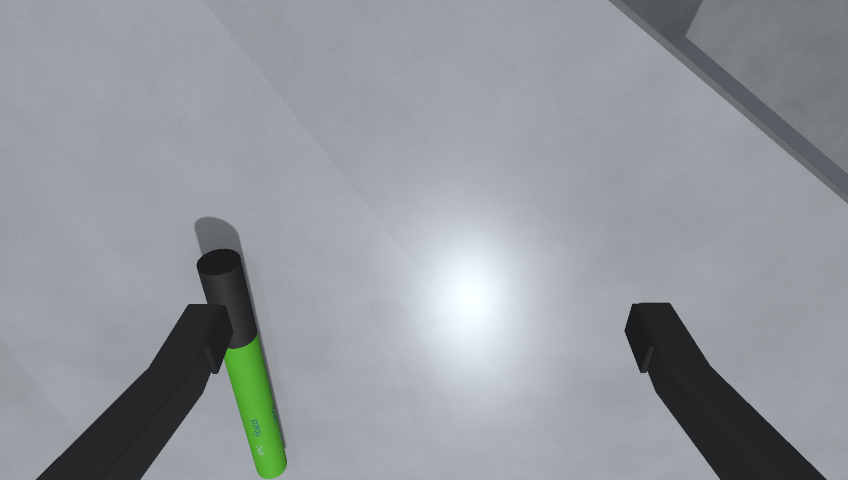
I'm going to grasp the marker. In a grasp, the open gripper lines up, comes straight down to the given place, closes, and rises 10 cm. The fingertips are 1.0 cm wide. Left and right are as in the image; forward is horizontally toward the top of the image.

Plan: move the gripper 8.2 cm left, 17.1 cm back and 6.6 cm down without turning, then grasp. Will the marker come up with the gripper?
Yes.

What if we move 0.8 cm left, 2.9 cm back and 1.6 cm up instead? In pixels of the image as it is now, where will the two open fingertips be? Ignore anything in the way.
(208, 439) and (591, 438)

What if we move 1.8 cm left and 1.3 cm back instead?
(172, 352) and (548, 351)
